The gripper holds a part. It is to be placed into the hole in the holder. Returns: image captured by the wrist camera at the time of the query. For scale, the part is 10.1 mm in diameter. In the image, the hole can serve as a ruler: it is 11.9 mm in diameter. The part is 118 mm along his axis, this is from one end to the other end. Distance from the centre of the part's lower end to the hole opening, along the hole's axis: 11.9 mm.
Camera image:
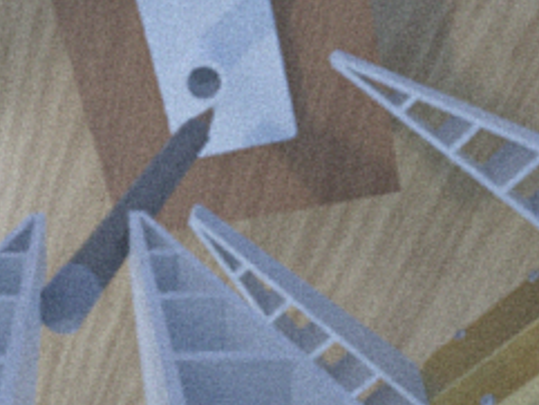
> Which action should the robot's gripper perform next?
Swing the part's back end 14° right and 5° to the near side, pivoting on its leading end. Shift the part 4.4 mm left and 4.3 mm to the near side. Then push it straight in.
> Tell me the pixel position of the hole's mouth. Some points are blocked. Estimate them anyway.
[203, 82]
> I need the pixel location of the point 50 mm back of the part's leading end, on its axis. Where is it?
[167, 168]
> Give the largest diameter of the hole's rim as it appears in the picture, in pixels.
35 px
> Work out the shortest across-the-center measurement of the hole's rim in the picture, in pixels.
34 px
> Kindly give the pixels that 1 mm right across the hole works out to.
3.0
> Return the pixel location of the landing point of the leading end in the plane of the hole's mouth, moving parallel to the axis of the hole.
[215, 95]
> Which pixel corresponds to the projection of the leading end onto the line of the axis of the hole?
[202, 92]
